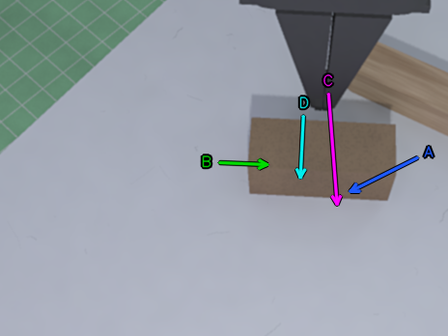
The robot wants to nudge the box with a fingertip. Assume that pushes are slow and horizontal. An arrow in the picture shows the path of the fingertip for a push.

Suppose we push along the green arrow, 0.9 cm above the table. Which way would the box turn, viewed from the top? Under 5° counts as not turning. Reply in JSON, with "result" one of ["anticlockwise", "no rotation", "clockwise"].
{"result": "no rotation"}
